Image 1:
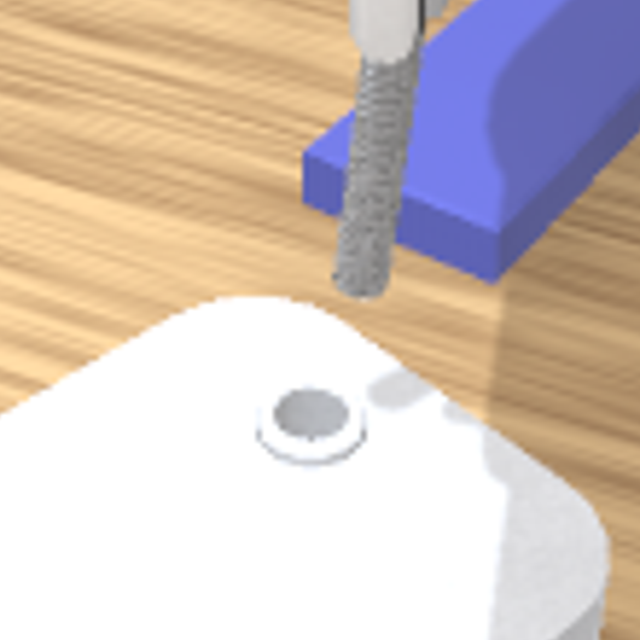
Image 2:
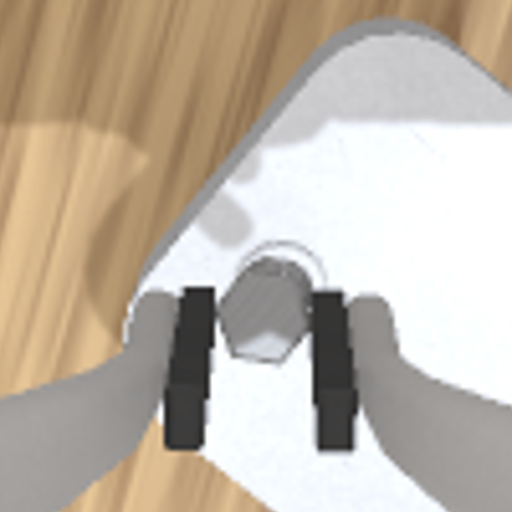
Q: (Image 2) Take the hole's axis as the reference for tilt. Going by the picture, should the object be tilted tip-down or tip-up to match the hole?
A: tip-up
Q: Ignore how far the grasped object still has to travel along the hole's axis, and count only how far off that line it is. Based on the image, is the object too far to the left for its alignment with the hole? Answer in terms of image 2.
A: Yes
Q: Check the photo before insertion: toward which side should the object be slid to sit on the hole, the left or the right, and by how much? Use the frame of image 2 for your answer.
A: The right, 1.1 mm
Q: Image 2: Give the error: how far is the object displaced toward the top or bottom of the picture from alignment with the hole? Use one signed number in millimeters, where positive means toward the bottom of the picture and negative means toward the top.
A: -3.2 mm
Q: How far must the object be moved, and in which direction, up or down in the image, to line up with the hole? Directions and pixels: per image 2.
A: 3.2 mm down
